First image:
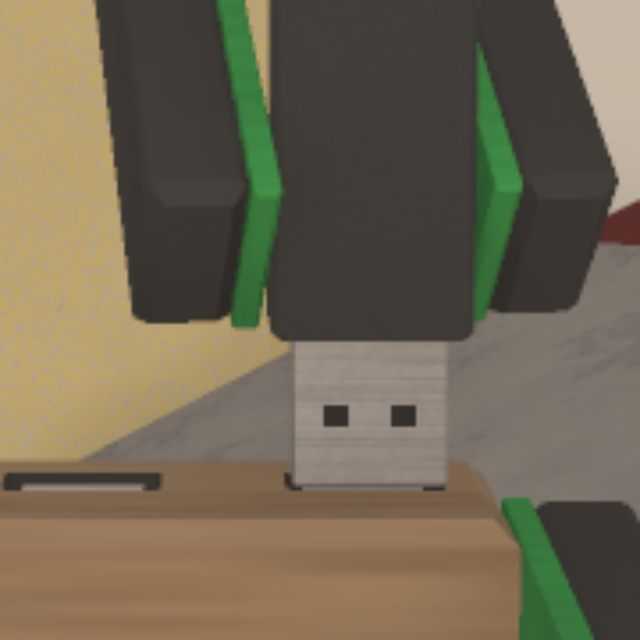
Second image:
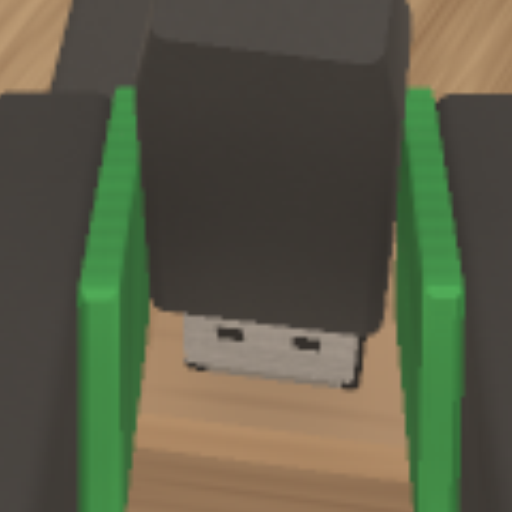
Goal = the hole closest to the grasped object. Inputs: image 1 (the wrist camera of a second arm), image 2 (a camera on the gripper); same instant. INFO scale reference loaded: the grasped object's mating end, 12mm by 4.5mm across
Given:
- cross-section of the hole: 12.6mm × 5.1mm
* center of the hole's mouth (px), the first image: (363,480)
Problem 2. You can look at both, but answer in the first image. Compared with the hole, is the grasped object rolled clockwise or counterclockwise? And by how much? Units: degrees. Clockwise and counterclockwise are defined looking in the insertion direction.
0 deg
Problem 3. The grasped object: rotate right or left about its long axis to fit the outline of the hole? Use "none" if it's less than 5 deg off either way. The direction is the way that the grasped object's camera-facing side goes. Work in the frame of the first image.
none
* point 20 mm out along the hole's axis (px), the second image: (277,212)
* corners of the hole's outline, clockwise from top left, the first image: (282,472), (439,472), (447,490), (286,490)
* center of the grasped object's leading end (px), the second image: (272,344)
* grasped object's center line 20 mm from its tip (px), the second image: (273,210)
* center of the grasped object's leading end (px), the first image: (366,479)
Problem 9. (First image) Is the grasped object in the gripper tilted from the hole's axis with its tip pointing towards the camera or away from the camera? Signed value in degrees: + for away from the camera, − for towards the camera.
0
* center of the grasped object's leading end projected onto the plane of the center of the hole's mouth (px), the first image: (366,481)
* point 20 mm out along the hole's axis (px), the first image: (366,231)
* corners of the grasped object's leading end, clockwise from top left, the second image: (194,305), (360,326), (352,385), (184,363)
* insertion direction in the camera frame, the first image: [0.00, 0.99, 0.11]
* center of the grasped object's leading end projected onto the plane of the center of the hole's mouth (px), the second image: (272,345)
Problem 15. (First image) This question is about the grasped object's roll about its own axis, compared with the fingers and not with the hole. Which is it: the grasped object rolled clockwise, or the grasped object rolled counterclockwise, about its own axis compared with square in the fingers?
clockwise
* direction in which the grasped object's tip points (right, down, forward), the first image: [0.00, 0.99, 0.11]
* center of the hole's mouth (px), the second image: (276,346)
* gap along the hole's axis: 0.2 mm
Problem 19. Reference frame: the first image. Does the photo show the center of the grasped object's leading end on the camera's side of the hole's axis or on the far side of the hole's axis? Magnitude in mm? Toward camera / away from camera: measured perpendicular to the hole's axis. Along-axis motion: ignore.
0.0 mm
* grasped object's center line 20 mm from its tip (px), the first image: (369,229)
